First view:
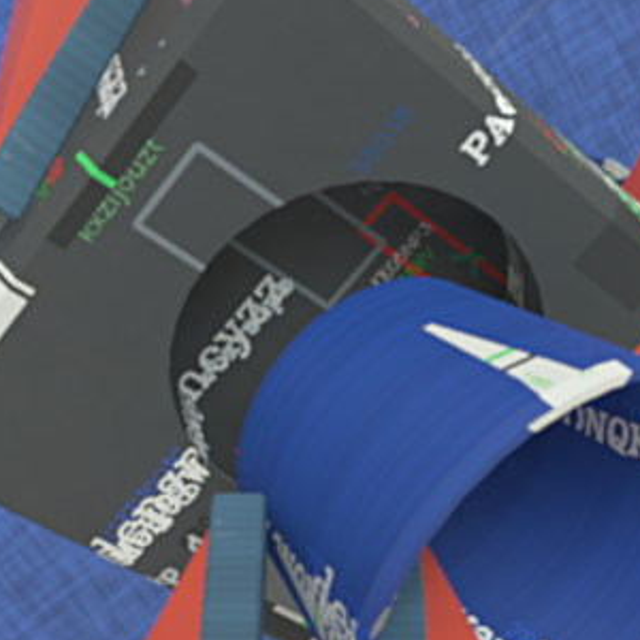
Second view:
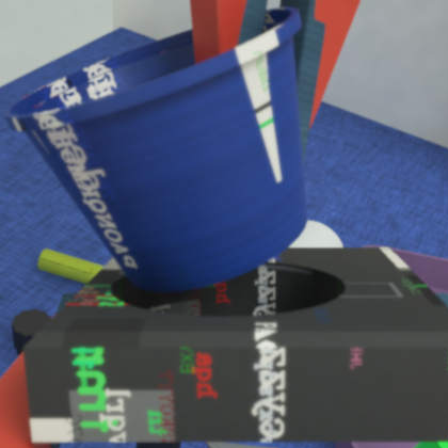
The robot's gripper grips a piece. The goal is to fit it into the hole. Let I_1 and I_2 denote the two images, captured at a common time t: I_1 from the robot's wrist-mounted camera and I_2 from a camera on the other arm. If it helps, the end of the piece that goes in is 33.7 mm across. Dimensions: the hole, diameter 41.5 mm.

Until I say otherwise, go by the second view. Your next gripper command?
Tilt the piece's back end 18° right and 13° farther from the camera, pivoting on its leading end. Then slide it straight in.
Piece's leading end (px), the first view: (374, 423)
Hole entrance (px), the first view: (360, 361)
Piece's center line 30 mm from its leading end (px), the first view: (557, 583)
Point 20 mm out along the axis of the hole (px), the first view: (405, 468)
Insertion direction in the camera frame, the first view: [-0.22, -0.62, 0.75]
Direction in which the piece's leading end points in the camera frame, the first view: [-0.56, -0.55, 0.62]
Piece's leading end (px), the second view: (216, 242)
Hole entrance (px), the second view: (228, 284)
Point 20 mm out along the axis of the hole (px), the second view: (227, 169)
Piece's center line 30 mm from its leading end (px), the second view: (155, 74)
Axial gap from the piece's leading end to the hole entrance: 7.1 mm
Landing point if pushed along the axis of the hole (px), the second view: (217, 280)
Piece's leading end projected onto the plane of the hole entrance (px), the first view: (360, 388)
